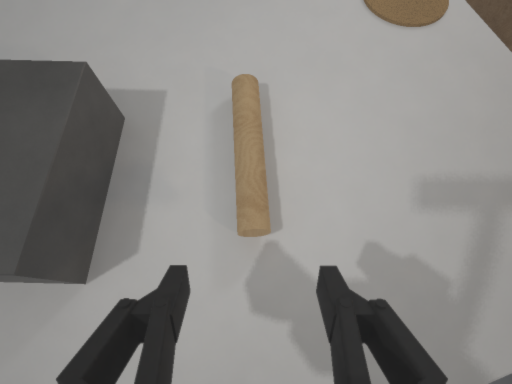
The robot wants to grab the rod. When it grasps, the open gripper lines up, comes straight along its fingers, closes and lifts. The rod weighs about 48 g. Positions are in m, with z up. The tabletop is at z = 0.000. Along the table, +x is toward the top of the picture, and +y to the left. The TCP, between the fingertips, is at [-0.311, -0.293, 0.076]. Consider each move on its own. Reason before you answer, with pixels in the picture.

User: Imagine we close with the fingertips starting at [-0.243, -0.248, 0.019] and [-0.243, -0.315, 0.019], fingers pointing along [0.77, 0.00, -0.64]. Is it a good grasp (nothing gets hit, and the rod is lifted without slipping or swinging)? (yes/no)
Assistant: Open fingertips: [197, 196] and [281, 196]
Their height above the table: 0.019 m
Way in: clear.
The fingers overlap it by 0.022 m from their tips.
Width at the pads: 0.025 m
Once gripped, the pads press on it head-on.
Weight: about 48 g
Center of mass: [249, 150]
The pads can hold that.
Answer: yes

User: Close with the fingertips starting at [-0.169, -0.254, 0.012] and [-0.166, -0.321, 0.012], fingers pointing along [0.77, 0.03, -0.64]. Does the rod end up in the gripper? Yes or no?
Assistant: Open fingertips: [211, 124] and [283, 122]
Their height above the table: 0.012 m
Way in: clear.
The fingers overlap it by 0.034 m from their tips.
Width at the pads: 0.026 m
Once gripped, the pads press on it head-on.
Weight: about 48 g
Center of mass: [249, 150]
The pads can hold that.
Answer: Yes

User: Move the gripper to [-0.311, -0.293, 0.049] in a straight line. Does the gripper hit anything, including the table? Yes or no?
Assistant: Path of the gripper's tip: [253, 279] to [253, 282]
Height above the table: 0.076 m to 0.049 m
Nothing is in the way.
Answer: No
